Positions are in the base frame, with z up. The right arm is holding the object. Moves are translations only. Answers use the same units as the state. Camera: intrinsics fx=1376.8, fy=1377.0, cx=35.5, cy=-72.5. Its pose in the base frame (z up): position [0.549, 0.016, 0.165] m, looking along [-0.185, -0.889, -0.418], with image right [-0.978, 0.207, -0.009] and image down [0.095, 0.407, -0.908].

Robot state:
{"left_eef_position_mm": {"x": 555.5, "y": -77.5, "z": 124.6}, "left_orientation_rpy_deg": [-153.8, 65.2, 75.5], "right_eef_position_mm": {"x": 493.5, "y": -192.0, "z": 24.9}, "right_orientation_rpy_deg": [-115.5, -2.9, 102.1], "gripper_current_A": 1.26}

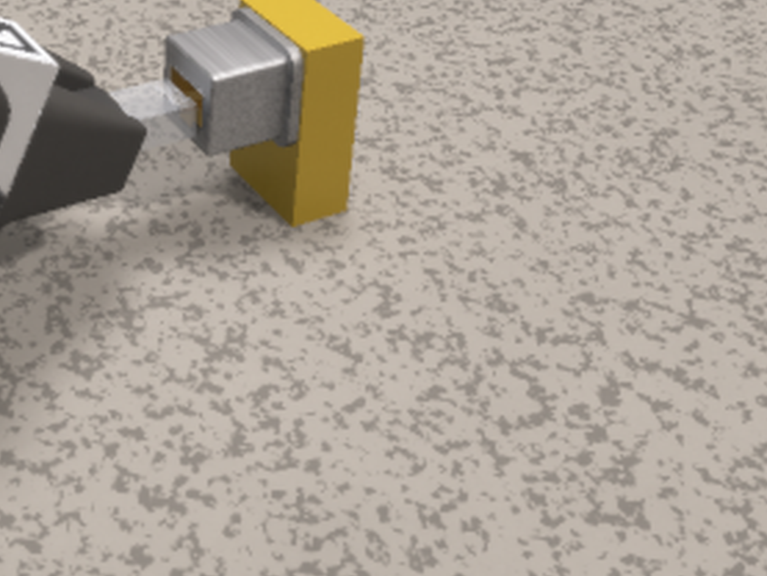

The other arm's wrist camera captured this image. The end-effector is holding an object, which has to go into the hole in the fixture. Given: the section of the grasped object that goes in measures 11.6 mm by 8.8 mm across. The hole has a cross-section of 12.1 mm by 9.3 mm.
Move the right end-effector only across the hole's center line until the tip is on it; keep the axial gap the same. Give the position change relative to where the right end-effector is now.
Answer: {"x": -0.1, "y": 0.3, "z": 2.3}
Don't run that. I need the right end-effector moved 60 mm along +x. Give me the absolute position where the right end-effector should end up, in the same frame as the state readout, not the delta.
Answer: {"x": 553.5, "y": -192.0, "z": 24.9}
